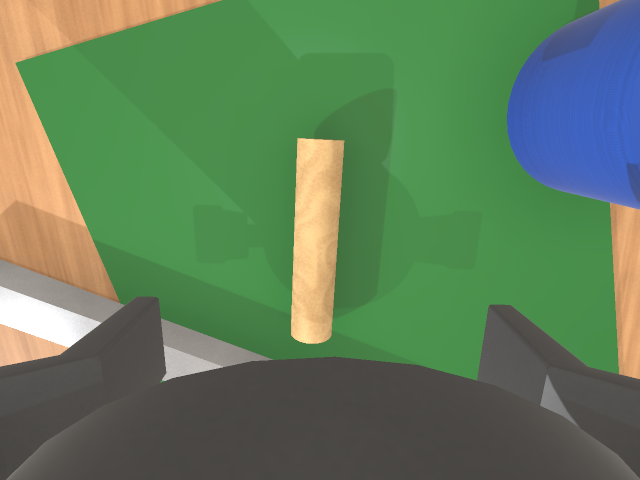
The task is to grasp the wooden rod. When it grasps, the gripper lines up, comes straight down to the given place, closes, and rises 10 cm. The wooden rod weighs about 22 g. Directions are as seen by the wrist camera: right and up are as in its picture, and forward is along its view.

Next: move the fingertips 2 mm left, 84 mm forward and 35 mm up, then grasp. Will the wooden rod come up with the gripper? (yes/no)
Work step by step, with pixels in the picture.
Open fingertips: [231, 221] and [405, 225]
Their height above the table: 11 mm
Way in: clear.
The fingers overlap it by 10 mm from their tips.
Width at the pads: 21 mm
Once gripped, the pads press on it about 5° from head-on.
Weight: about 22 g
Center of mass: [315, 243], 10 mm horizontally from the middle of where it's gripped
The pads can hold that.
Answer: yes
